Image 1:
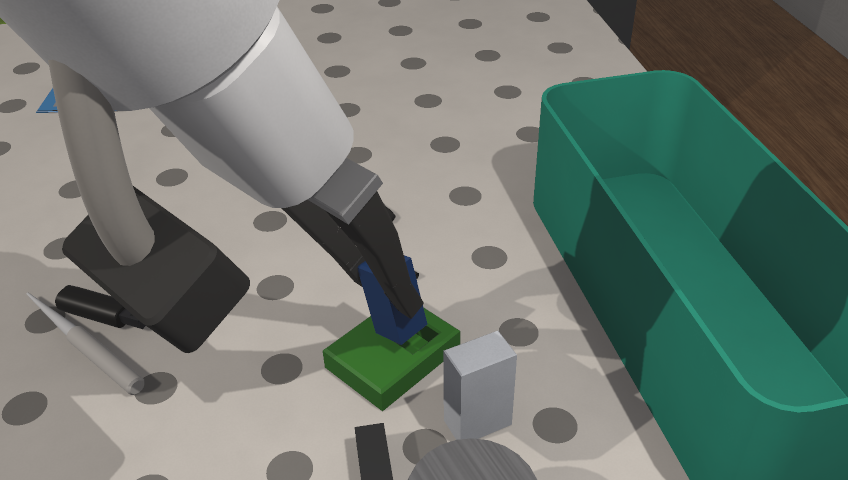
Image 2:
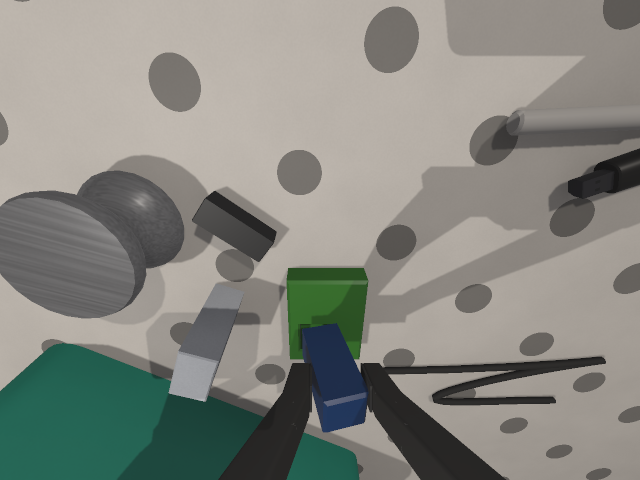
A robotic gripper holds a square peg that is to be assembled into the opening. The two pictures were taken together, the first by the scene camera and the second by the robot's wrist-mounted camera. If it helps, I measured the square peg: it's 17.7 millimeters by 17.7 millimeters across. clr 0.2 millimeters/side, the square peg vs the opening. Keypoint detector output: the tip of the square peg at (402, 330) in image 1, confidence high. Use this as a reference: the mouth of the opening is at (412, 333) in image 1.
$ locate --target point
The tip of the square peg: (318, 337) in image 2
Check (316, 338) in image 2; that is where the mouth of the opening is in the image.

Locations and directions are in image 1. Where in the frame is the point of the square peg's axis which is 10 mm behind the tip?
(397, 313)
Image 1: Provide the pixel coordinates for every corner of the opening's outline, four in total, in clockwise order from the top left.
(385, 334), (411, 314), (438, 332), (412, 352)
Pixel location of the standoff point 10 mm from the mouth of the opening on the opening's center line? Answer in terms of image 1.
(411, 318)
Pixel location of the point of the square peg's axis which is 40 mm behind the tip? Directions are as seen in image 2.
(346, 414)
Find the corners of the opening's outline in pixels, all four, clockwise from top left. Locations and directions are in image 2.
(299, 325), (334, 325), (332, 350), (300, 350)
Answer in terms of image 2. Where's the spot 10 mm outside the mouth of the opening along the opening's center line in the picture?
(317, 353)
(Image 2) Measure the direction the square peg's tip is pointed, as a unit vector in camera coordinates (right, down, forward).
[-0.23, -0.40, 0.89]
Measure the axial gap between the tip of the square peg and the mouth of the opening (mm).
5.7 mm
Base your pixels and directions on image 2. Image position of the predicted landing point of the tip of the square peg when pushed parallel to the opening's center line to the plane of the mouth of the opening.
(318, 329)
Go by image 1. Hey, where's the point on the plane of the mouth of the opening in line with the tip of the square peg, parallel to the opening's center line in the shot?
(402, 339)
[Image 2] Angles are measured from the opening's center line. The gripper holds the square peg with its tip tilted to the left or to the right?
The tip is tilted to the left.
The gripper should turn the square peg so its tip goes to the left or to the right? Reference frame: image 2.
So the tip goes to the right.
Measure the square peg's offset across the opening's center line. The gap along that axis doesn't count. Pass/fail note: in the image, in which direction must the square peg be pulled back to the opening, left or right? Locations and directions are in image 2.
Left
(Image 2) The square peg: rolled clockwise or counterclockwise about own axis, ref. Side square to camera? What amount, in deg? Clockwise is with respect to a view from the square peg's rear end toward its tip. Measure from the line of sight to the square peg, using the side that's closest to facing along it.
clockwise, 15 degrees
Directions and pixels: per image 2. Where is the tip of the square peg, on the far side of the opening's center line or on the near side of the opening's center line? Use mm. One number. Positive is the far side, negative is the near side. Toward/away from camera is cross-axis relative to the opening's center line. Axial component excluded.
-5.9
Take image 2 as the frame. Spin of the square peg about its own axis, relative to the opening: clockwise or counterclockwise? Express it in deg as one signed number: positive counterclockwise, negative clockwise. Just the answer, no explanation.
0
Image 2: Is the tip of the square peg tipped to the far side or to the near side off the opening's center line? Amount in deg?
far side, 1 degree
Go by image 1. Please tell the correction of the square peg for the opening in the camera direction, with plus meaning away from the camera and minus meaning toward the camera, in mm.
+3.6 mm
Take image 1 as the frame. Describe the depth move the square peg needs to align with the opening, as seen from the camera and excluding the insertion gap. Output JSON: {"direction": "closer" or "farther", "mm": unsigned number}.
{"direction": "farther", "mm": 3.6}
